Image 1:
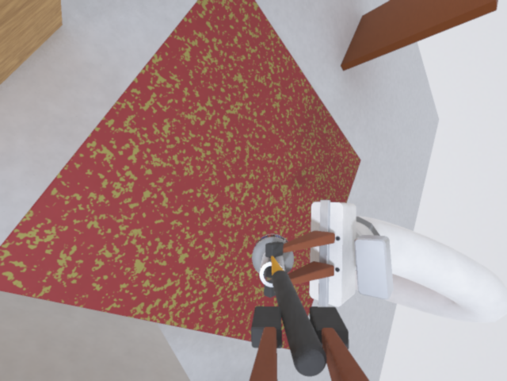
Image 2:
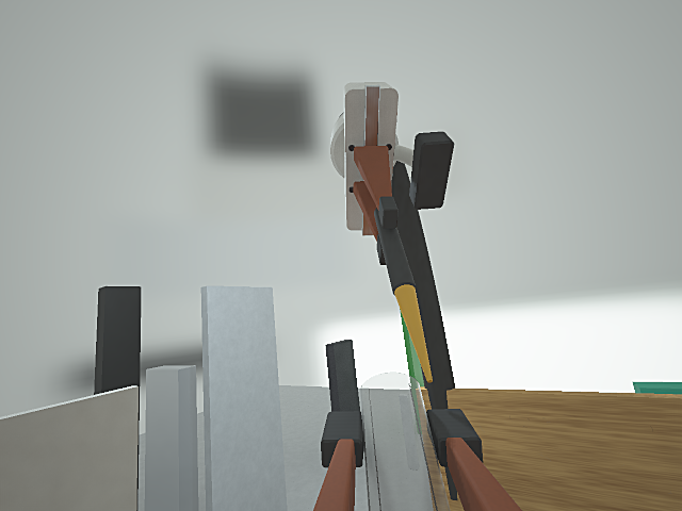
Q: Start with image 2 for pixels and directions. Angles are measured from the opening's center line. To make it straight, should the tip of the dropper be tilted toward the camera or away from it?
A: The tip should be tilted 8° toward the camera.
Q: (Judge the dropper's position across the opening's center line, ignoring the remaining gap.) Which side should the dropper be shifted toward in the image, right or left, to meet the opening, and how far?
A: Left, 13.4 mm
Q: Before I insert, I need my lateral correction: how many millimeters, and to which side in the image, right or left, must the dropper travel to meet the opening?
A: 13.4 mm, left
